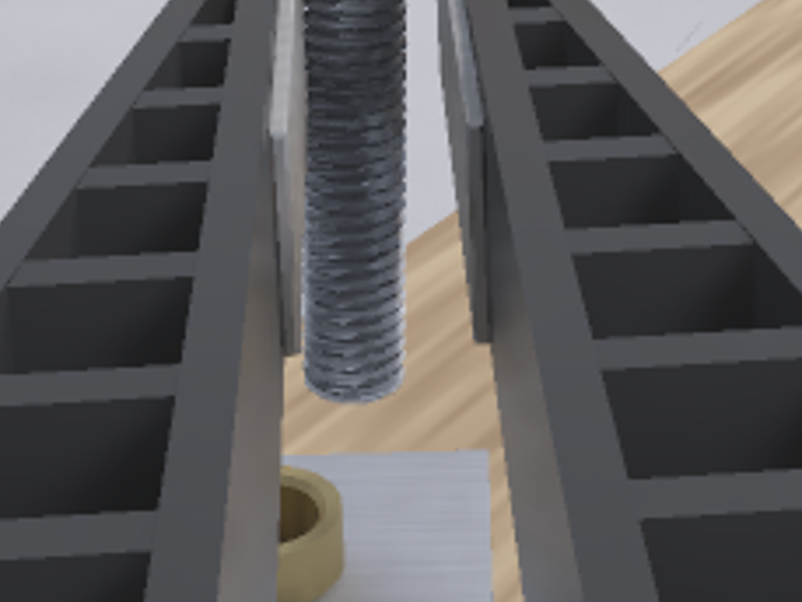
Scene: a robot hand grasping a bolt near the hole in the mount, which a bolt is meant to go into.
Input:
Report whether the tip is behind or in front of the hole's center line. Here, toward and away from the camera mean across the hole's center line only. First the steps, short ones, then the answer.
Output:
Tip at (353, 380), hole at (262, 509)
Gap along the axis ≈ 7.5 mm
Pushed straight in, it lands at (357, 468)
Its miss has a component of 33.6 px away from the viewer
Scale that way ≈ 7.34 px/mm
Offset = 33.6 / 7.34 = 4.6 mm
Final answer: behind

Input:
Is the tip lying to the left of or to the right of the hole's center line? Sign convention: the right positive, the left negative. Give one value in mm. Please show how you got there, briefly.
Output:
Tip at (353, 380), hole at (262, 509)
Gap along the axis ≈ 7.5 mm
Pushed straight in, it lands at (357, 468)
Its miss has a component of 97.6 px to the right
Scale that way ≈ 13.14 px/mm
Offset = 97.6 / 13.14 = 7.4 mm
Final answer: 7.4

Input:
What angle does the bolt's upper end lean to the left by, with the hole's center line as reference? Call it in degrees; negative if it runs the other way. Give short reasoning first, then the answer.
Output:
Tip at (353, 380)
20 mm back along its center line: (354, 136)
If it were straight, that would be at (342, 137)
The difference has a component of 11.7 px to the right
At about 13.38 px/mm, that's 11.7 / 13.38 = 0.9 mm
Its upper end leans asin(0.9 / 20) = 3° that way, so its tip points to the left
Final answer: -3

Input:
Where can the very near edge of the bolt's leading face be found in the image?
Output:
(356, 405)

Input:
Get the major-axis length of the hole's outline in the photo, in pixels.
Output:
113 px

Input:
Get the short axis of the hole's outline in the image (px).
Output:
64 px

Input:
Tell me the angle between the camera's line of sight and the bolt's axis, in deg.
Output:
61 degrees
